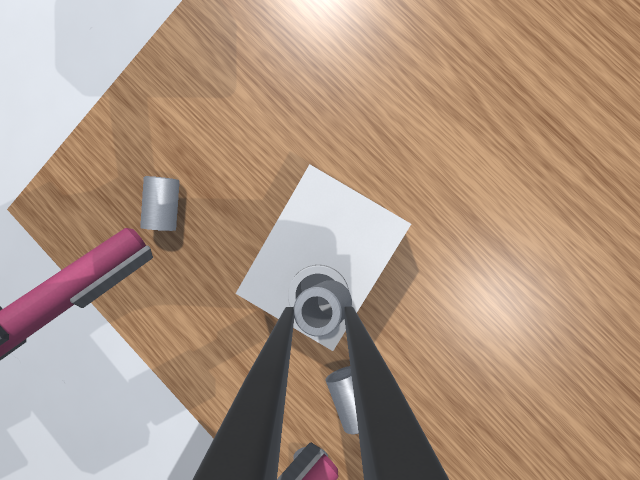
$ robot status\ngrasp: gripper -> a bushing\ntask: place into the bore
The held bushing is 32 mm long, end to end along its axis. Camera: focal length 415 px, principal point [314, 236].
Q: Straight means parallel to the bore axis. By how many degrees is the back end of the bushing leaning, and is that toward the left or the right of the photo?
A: 9°, toward the left.
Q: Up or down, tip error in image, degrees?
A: Down 6°
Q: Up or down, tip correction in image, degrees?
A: Up 6°
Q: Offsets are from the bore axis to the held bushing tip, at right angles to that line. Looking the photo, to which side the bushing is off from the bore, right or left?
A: Right
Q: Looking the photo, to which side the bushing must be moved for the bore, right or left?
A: Left
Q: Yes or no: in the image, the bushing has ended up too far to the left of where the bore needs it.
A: No
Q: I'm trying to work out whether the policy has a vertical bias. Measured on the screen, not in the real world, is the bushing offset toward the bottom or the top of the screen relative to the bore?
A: Bottom
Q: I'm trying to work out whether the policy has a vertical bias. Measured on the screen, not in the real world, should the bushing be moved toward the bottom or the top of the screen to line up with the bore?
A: Top
